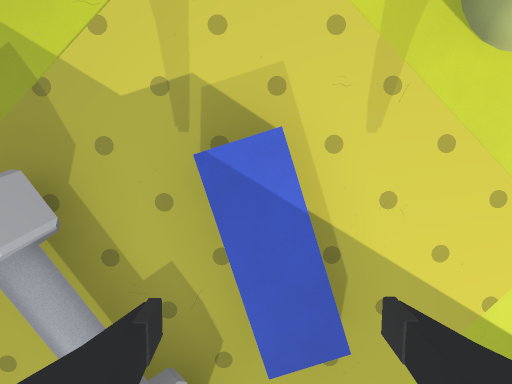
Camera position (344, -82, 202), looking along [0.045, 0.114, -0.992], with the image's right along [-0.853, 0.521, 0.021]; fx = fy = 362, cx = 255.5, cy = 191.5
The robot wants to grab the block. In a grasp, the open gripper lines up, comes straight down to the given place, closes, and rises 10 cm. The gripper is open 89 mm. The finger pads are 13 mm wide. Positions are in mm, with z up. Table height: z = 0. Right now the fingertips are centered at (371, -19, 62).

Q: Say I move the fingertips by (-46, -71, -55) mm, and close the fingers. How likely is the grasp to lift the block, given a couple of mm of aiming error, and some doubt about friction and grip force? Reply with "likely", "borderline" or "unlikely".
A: unlikely

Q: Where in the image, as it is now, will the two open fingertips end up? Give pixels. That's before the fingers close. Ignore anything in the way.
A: (186, 115) and (354, 116)

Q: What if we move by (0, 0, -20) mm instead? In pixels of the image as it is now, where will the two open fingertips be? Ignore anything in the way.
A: (172, 296) and (365, 295)

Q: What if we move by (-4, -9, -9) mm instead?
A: (163, 286) and (372, 285)
